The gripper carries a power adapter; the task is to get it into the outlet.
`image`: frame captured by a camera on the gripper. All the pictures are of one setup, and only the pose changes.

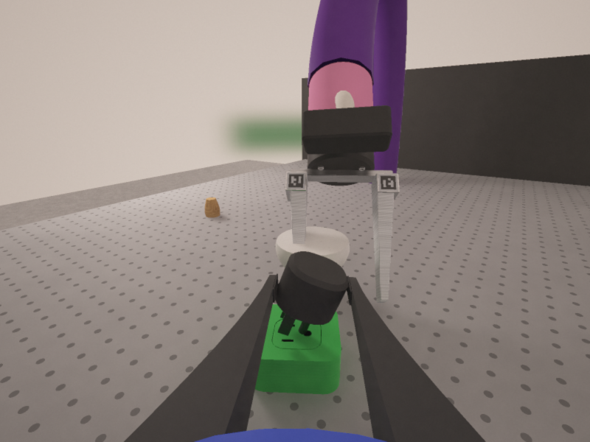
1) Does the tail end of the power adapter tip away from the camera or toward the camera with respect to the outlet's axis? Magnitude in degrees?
toward, 2 deg
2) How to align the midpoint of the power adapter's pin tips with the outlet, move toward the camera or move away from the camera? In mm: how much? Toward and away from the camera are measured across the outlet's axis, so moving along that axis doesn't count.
0 mm
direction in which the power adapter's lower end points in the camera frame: [-0.34, 0.87, 0.35]
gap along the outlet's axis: 3 mm

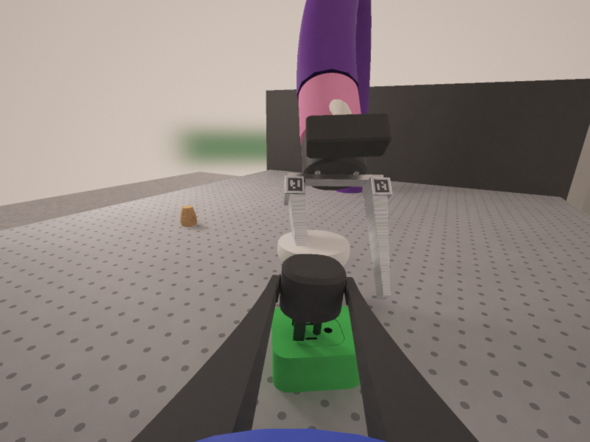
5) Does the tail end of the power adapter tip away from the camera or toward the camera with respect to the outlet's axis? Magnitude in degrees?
toward, 1 deg
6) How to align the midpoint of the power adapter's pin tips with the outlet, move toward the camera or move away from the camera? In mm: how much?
away, 3 mm
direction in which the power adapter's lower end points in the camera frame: [-0.08, 0.94, 0.34]
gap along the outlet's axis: 1 mm

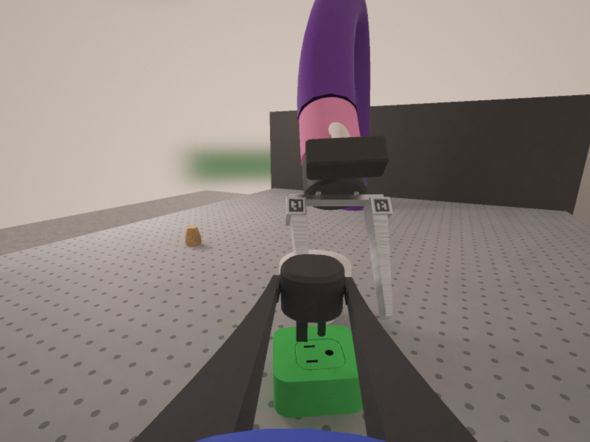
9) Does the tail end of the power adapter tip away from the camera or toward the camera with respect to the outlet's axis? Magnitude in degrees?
toward, 3 deg
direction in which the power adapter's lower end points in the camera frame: [0.00, 0.95, 0.30]
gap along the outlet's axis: 13 mm

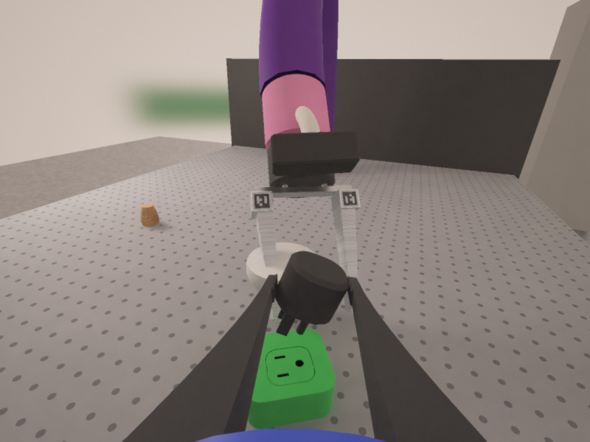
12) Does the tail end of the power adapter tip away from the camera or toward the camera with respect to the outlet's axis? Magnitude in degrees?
away, 5 deg
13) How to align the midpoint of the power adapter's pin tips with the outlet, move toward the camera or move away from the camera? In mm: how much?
toward, 3 mm
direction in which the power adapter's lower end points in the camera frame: [-0.39, 0.87, 0.31]
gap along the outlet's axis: 25 mm

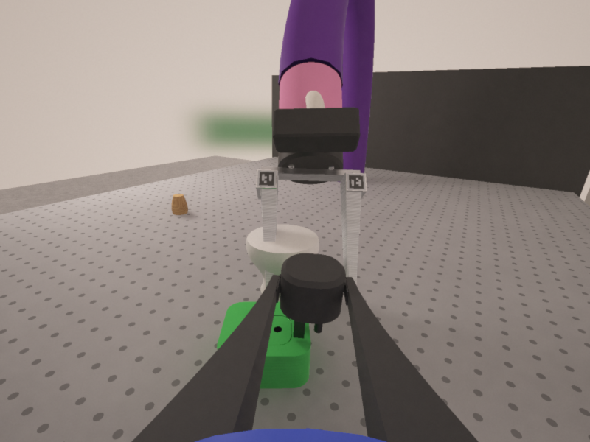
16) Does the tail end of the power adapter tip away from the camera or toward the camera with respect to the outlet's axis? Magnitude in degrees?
toward, 4 deg
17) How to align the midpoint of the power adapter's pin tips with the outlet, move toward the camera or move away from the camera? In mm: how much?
away, 1 mm
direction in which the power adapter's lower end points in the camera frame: [-0.06, 0.91, 0.41]
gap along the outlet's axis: 1 mm

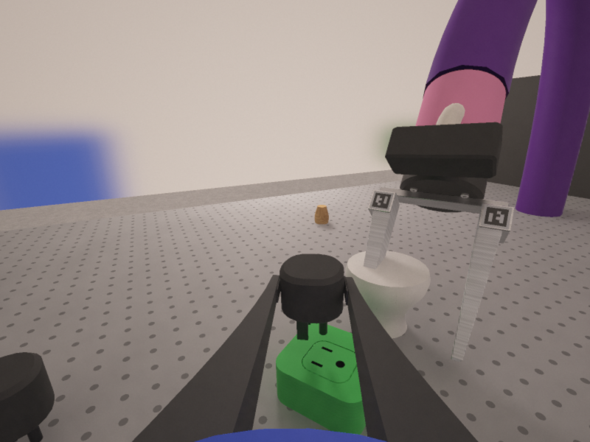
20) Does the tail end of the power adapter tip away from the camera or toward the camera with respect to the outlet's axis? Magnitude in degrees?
toward, 2 deg
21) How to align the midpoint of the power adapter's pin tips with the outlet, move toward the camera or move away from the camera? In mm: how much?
toward, 10 mm
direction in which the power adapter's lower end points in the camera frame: [0.03, 0.93, 0.36]
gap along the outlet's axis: 10 mm
